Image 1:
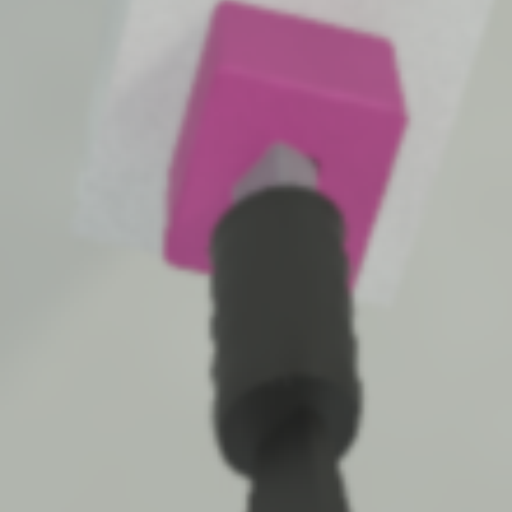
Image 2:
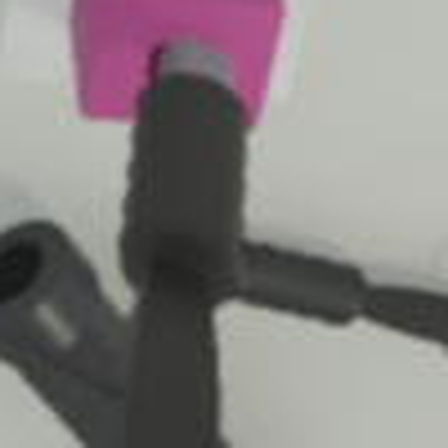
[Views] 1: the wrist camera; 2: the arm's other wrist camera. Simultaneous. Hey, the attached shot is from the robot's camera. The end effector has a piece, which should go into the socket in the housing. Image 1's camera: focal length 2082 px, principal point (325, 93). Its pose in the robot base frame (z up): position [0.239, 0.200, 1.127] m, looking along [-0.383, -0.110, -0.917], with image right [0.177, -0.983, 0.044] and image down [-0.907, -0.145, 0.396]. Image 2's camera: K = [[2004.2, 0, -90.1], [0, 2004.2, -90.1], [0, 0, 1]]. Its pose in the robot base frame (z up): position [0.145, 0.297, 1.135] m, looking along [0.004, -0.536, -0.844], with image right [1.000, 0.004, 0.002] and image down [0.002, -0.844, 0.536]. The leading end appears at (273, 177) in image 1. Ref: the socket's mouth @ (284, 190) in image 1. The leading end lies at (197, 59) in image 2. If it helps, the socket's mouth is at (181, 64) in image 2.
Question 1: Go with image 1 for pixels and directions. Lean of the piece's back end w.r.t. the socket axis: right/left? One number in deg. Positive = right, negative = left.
0
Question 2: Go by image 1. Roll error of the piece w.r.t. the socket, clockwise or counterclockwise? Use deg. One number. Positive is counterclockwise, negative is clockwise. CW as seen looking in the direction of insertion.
-23
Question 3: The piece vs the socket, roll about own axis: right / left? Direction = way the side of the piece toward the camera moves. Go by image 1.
Right
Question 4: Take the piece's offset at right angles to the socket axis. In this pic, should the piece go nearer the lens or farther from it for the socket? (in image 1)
Farther
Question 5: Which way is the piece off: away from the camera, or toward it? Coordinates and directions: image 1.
toward
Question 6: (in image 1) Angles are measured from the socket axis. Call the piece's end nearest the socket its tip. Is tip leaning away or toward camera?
toward
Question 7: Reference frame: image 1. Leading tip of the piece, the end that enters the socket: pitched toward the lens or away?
Toward the lens
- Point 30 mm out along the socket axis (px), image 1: (296, 399)
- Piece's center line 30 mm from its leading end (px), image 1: (290, 453)
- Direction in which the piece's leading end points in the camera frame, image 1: [-0.06, -0.55, 0.83]
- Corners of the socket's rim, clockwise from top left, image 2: (150, 43), (219, 49), (211, 85), (143, 80)
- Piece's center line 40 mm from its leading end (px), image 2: (168, 385)
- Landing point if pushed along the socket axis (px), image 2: (196, 55)
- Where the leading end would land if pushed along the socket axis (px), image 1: (273, 173)
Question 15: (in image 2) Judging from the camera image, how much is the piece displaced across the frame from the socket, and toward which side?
1.5 mm toward the right
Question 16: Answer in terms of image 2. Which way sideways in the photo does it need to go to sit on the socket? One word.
left
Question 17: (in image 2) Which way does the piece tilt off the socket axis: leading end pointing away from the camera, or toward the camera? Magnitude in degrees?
0°
